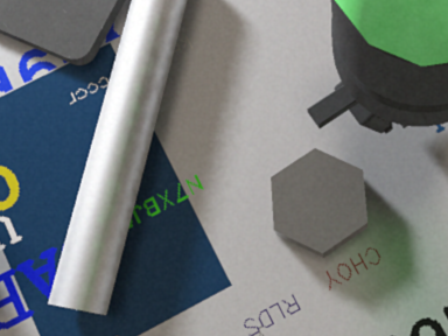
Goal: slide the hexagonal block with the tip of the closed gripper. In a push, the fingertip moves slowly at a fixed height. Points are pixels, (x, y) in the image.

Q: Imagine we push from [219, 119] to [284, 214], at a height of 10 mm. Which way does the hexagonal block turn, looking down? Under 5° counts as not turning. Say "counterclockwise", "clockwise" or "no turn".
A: counterclockwise
